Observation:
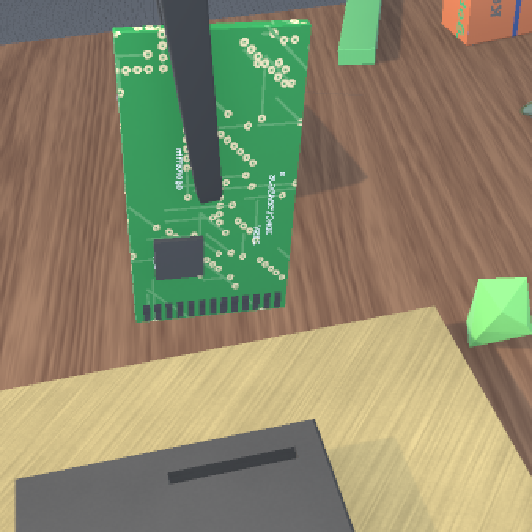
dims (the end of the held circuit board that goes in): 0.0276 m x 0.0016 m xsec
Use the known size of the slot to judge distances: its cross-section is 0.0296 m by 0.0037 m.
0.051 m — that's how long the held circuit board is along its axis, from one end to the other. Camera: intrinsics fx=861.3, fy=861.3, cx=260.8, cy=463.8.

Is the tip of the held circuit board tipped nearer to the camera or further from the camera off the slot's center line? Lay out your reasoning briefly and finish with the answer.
If it were straight, the held circuit board would be seen about 53° from end-on
It's seen about 50° from end-on
Its upper end leans 53 - 50 = 3° nearer to the camera, so its tip points further from the camera
So: further

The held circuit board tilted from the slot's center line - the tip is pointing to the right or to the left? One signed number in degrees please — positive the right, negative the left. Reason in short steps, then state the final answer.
Tip at x=210, y=312
50 mm back along its center line: x=213, y=34
If it were straight, that would be at x=166, y=28
The difference has a component of 45.2 px to the right
At about 7.14 px/mm, that's 45.2 / 7.14 = 6.3 mm
Its upper end leans asin(6.3 / 50) = 7° that way, so its tip points to the left
So: -7

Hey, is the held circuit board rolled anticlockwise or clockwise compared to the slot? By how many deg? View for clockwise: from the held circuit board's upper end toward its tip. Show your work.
Across its tip, its midline runs from x=135, y=320 to x=283, y=305
Matched to the slot, that would run from x=135, y=319 to x=284, y=306
So it's rolled about 1° anticlockwise
So: anticlockwise, 1°

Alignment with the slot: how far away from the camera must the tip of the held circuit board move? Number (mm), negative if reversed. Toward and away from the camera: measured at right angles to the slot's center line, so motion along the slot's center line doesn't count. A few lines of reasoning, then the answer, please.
Tip at x=210, y=312, slot at x=233, y=465
Gap along the axis ≈ 45.8 mm
Pushed straight in, it lands at x=236, y=478
Its miss has a component of 13.2 px nearer to the camera
Scale that way ≈ 3.29 px/mm
Offset = 13.2 / 3.29 = 4.0 mm
So: 4.0

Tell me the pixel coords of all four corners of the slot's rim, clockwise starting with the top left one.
x=167, y=472, x=295, y=446, x=298, y=457, x=169, y=484

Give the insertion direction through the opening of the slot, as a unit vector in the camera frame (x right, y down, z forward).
[0.08, 0.67, 0.74]

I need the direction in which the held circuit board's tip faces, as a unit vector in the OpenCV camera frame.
[-0.05, 0.64, 0.77]

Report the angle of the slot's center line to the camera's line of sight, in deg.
43°

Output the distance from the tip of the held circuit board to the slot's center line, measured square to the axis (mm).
4.0 mm
